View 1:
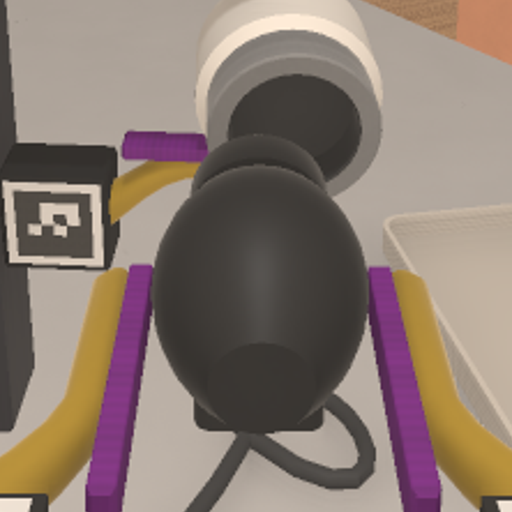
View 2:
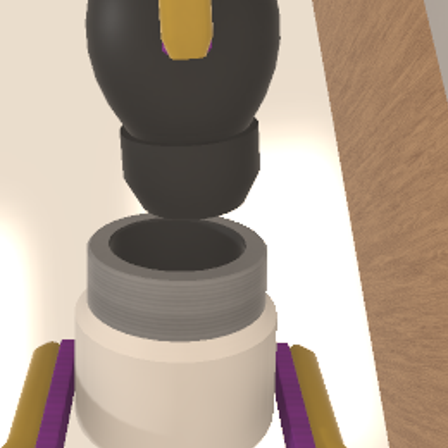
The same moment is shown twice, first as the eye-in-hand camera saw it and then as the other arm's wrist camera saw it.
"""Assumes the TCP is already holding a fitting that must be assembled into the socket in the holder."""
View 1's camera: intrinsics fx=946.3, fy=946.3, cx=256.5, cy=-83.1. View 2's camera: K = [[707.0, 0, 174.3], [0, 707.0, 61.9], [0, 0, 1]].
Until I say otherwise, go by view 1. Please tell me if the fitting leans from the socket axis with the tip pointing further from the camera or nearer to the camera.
Further
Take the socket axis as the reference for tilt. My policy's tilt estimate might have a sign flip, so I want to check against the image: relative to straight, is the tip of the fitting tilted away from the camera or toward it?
The tip is tilted away from the camera.
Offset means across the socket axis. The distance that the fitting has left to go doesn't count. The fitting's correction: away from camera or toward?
Toward the camera.
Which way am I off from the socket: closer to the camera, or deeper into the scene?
Deeper into the scene.
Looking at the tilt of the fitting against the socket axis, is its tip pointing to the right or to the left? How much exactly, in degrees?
2 deg right
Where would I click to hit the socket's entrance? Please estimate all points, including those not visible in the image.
(294, 133)
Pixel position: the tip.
(258, 180)
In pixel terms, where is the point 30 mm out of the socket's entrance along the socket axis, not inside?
(320, 295)
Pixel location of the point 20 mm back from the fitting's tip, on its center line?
(260, 281)
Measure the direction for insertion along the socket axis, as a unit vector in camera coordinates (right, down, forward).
[-0.05, -0.33, 0.94]
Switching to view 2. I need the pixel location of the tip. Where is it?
(193, 198)
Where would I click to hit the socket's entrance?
(177, 241)
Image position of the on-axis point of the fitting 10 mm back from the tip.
(188, 118)
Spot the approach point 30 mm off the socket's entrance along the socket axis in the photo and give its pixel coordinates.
(181, 9)
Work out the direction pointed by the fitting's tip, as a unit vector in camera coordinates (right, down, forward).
[0.06, 0.98, 0.19]
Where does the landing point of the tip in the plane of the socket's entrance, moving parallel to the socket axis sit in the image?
(191, 258)
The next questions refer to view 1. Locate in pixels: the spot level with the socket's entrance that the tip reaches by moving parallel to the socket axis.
(255, 145)
